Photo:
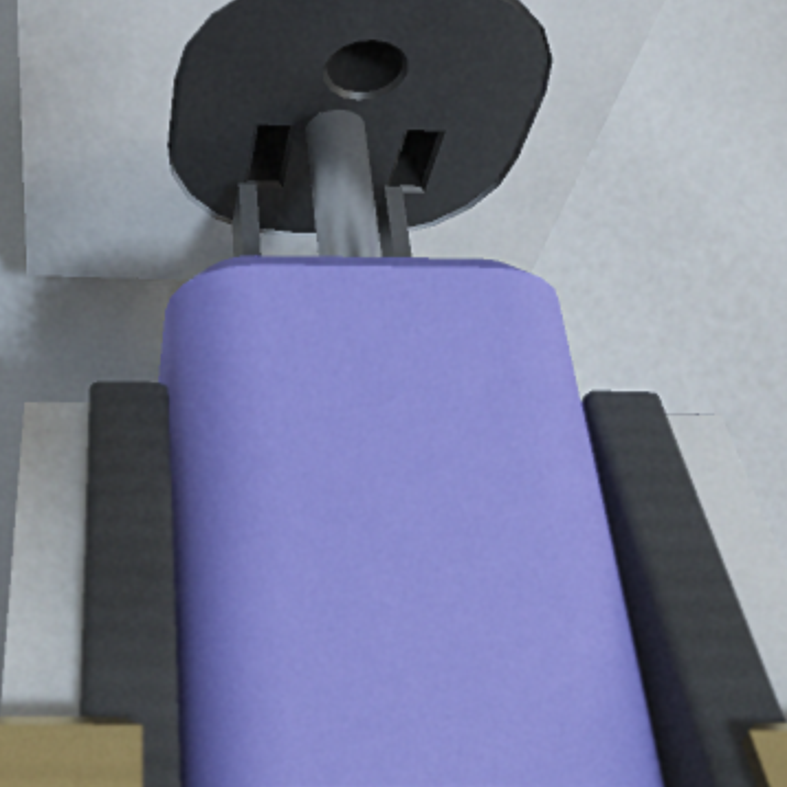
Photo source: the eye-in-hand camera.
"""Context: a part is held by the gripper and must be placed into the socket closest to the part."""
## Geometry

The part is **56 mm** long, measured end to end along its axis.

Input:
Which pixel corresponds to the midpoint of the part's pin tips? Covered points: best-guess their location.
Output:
(323, 167)

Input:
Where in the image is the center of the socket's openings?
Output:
(352, 119)

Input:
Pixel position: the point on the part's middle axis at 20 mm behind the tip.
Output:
(345, 373)

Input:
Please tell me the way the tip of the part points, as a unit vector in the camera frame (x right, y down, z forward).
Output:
[-0.02, -0.83, 0.55]

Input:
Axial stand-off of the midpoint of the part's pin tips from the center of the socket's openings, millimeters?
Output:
1 mm

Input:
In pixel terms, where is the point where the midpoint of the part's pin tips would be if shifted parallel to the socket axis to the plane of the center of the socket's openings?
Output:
(322, 154)

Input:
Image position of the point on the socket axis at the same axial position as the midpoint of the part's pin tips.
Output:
(354, 133)

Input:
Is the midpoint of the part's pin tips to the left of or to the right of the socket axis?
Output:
Left

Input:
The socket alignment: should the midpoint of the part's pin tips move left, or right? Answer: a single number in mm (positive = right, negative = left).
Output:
3

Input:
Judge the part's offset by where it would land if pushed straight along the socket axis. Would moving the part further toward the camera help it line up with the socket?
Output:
Yes

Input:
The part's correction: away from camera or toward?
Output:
Toward the camera.

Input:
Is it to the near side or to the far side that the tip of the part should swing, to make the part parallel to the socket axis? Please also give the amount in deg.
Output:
2 degrees to the far side

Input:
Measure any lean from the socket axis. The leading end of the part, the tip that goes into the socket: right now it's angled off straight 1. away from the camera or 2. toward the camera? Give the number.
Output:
2
